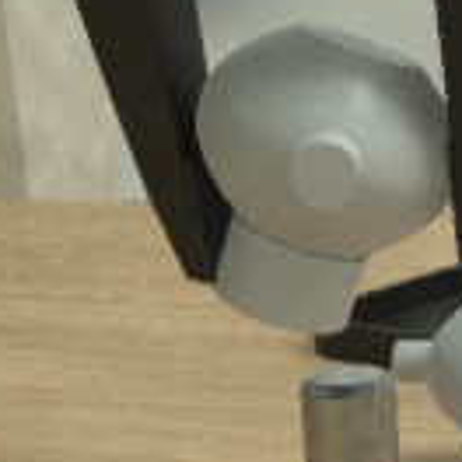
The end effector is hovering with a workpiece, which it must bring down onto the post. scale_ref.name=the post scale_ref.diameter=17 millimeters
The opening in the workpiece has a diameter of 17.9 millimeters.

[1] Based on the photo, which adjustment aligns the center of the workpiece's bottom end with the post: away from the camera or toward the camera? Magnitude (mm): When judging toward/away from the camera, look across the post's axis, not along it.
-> Hard to tell from this view: somewhere between 5.0 mm away and 15.0 mm away. I'd look again from closer, or from another side.
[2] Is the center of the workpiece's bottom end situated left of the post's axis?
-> Yes
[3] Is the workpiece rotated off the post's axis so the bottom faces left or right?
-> Left
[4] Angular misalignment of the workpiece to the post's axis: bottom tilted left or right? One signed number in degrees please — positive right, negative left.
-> -21
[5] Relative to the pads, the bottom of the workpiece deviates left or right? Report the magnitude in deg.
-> Left, 25°
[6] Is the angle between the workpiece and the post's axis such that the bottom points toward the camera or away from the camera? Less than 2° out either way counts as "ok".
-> Away
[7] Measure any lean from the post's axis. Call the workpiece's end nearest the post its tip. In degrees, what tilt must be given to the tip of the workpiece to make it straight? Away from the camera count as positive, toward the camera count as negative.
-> -7°
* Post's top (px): (346, 374)
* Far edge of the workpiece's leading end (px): (282, 284)
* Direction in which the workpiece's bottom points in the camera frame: [-0.34, 0.88, 0.32]
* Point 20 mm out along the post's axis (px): (339, 262)
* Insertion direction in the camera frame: [0.02, 0.96, 0.29]
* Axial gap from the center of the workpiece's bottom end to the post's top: 14.7 mm
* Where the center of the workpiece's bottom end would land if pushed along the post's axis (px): (286, 389)
